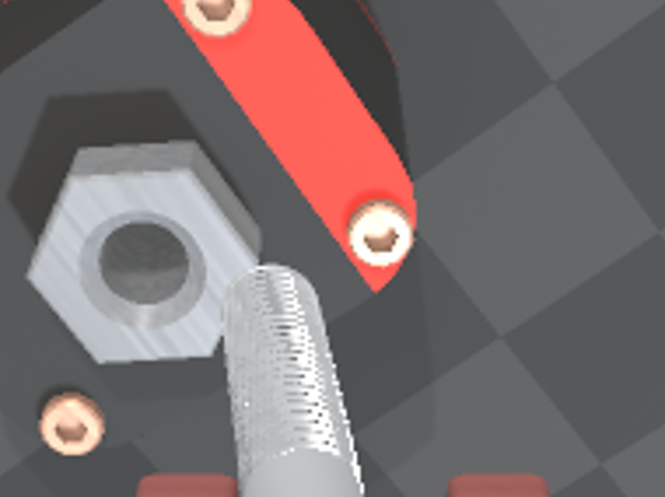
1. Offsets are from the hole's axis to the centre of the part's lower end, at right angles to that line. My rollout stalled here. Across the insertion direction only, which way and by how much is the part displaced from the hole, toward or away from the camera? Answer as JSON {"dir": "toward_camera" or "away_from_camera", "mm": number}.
{"dir": "toward_camera", "mm": 10}
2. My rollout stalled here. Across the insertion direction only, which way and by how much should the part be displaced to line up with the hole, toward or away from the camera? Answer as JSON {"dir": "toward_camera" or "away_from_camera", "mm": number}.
{"dir": "away_from_camera", "mm": 10}
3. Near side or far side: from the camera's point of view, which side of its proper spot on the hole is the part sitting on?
Near side
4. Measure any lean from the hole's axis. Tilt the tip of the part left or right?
Right
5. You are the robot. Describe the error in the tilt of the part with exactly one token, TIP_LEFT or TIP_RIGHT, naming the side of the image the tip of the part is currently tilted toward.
TIP_LEFT
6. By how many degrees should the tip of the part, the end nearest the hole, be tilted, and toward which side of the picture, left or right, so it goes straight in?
5° to the right
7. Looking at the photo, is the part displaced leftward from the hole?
No
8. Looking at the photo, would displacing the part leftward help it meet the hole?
Yes
